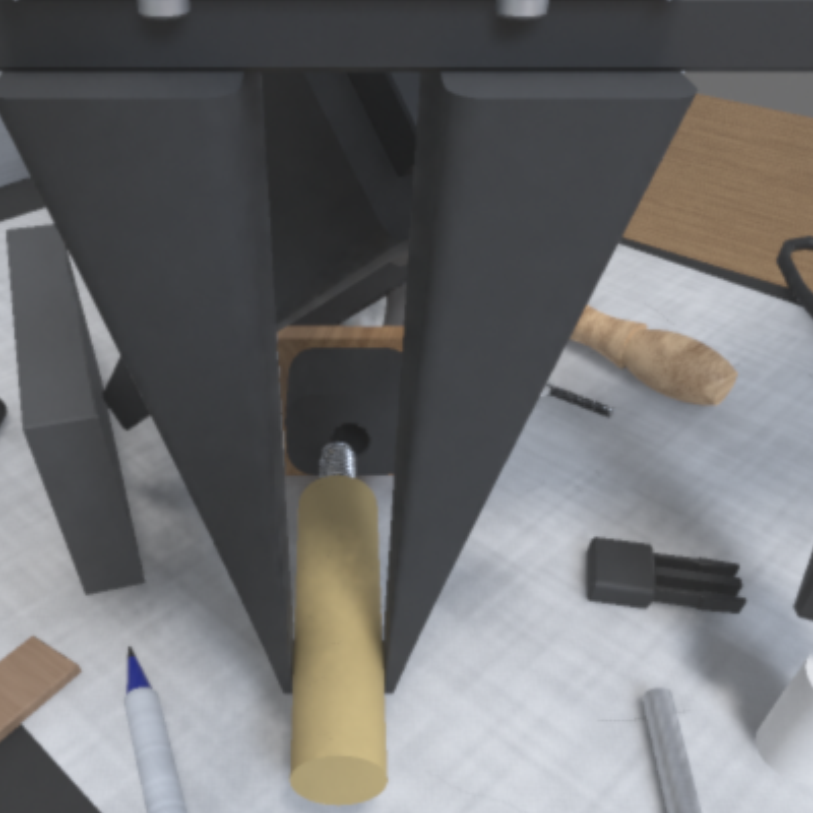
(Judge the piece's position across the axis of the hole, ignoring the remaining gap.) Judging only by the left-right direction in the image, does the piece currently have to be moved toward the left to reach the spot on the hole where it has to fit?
No

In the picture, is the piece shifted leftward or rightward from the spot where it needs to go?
It's shifted leftward.

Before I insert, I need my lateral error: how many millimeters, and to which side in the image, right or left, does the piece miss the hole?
4 mm, left

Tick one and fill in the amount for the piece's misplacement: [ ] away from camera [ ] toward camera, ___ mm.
Away from camera, 3 mm

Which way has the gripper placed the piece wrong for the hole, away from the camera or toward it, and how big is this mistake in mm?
Away from the camera, 3 mm.

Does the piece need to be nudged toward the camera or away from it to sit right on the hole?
Toward it
